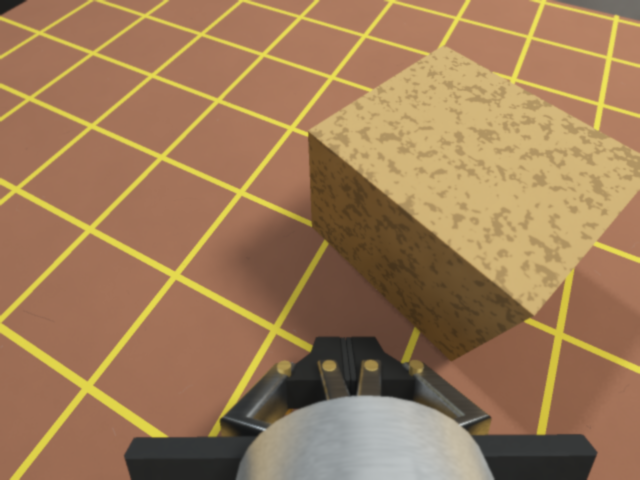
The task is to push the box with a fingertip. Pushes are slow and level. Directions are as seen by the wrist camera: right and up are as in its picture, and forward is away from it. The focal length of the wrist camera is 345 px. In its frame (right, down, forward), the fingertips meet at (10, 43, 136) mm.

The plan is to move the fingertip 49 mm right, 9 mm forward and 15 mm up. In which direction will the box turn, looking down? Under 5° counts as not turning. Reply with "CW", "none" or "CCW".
CCW
